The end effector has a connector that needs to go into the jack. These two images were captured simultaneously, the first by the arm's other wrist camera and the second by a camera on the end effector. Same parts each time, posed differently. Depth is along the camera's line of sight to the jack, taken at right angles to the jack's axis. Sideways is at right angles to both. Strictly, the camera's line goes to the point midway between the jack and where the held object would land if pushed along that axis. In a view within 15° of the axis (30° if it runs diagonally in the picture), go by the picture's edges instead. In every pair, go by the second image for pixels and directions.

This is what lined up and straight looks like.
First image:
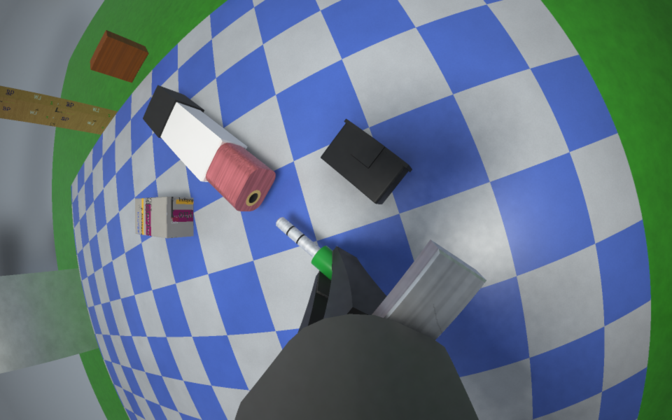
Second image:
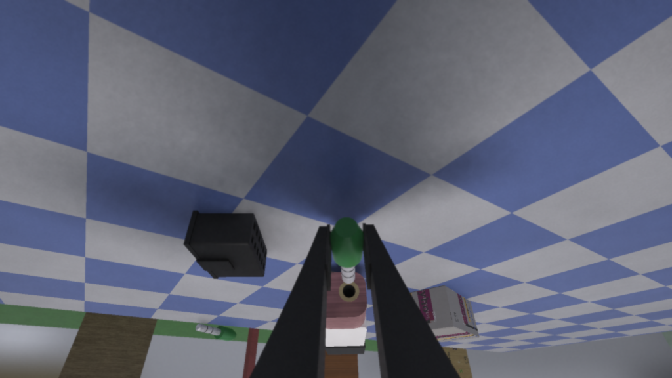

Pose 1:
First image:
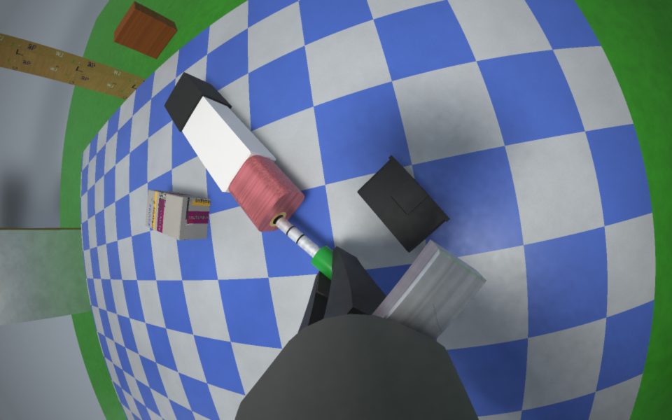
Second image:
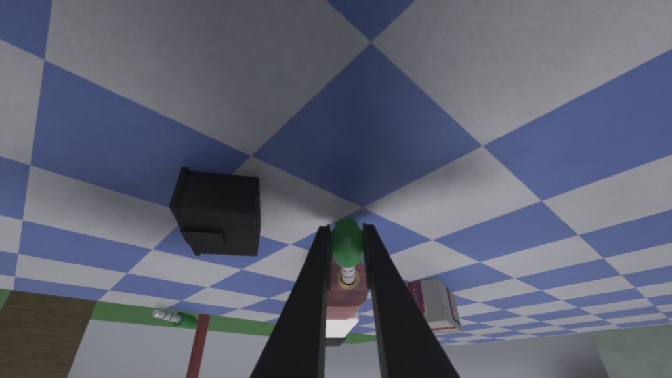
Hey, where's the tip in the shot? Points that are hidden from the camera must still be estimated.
[348, 277]
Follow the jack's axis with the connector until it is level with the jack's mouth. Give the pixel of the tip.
[348, 278]

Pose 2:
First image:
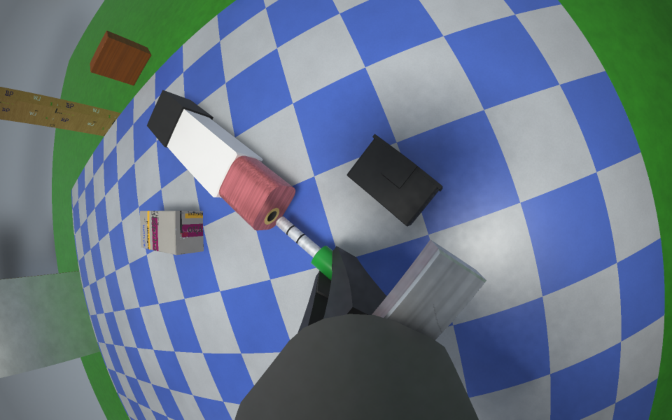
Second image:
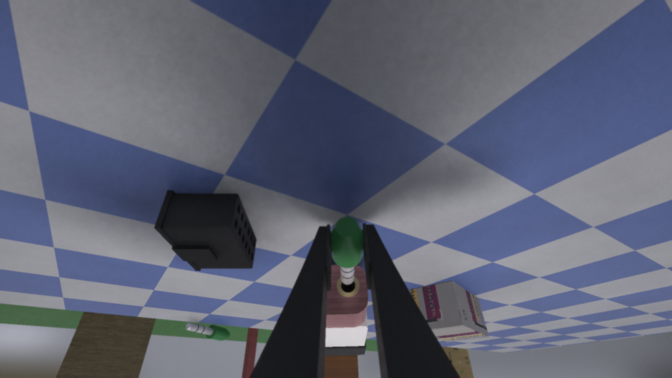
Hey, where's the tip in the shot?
[347, 278]
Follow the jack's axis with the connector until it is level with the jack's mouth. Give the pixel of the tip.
[347, 281]

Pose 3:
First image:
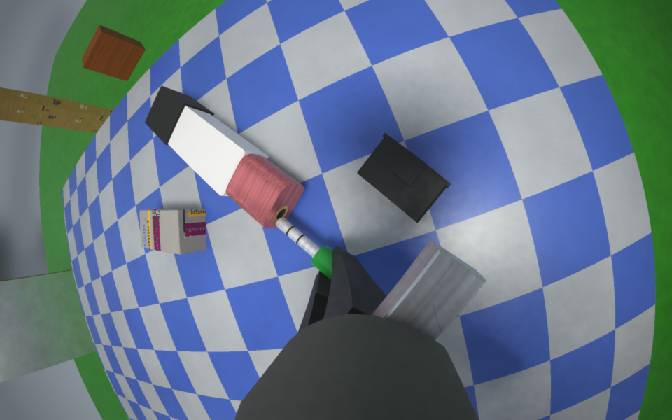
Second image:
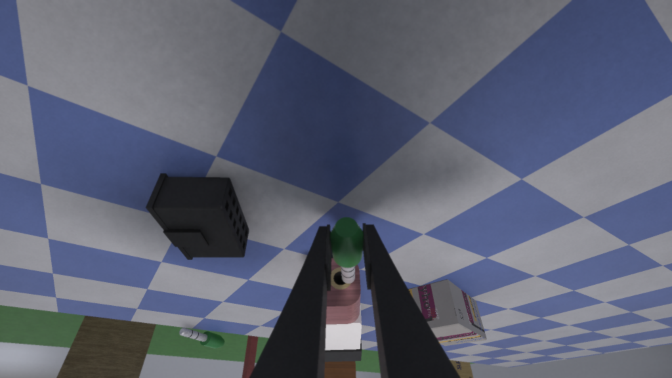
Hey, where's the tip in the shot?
[348, 277]
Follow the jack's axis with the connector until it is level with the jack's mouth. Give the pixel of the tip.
[348, 278]

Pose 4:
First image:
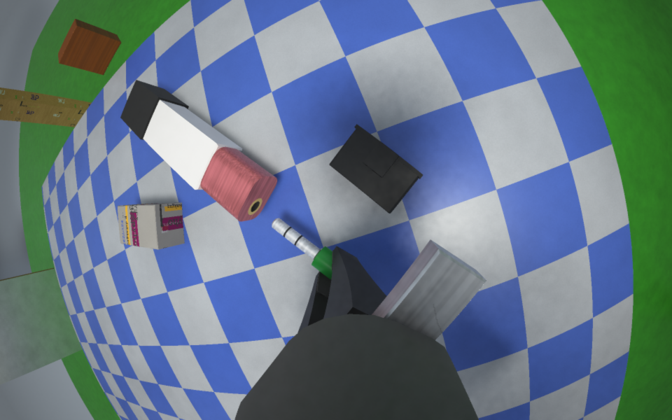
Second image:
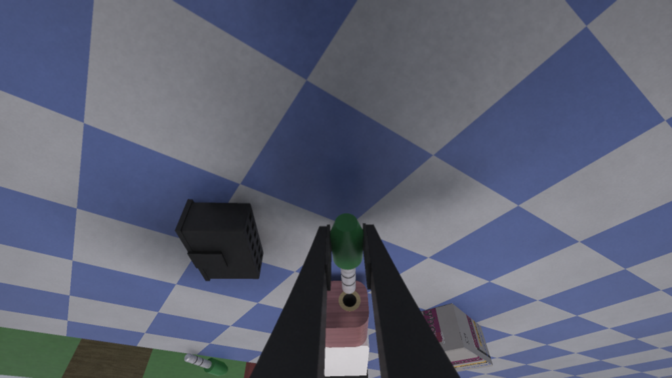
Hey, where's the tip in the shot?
[348, 288]
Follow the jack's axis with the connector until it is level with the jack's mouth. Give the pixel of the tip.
[349, 300]

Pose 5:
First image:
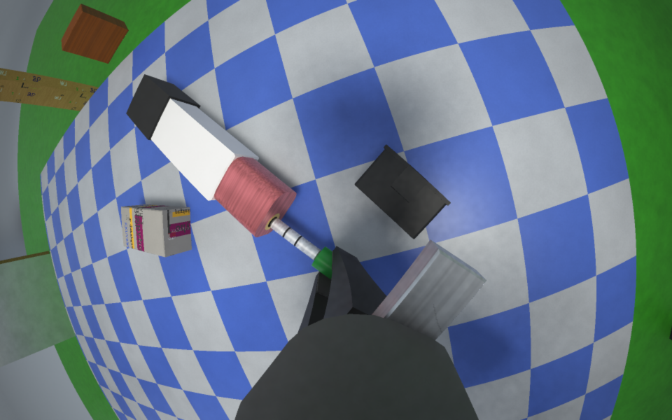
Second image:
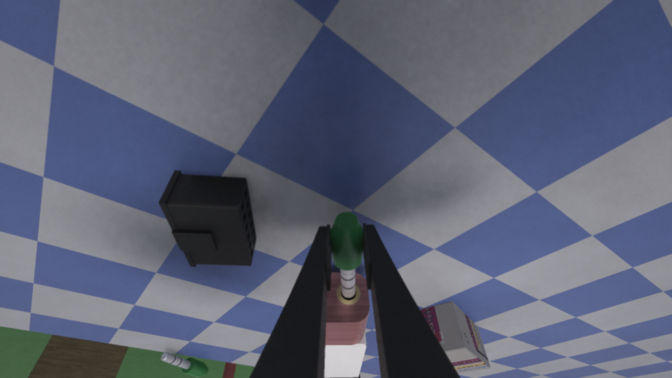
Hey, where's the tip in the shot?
[348, 292]
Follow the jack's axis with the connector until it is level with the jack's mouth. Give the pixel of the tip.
[348, 292]
